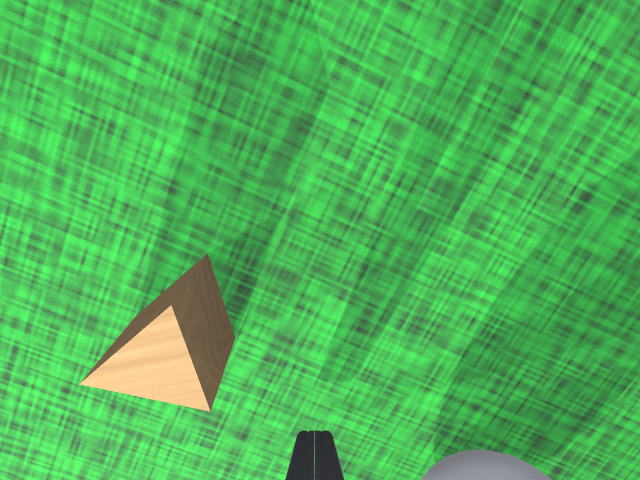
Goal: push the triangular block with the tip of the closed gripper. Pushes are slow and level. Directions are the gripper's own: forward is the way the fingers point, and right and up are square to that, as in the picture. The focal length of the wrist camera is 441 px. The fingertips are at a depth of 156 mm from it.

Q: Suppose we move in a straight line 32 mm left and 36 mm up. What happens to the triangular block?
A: It slides along with almost no turn.

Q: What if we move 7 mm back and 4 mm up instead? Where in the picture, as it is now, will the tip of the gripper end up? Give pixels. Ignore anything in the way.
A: [314, 440]

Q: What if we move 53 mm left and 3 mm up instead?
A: [163, 427]
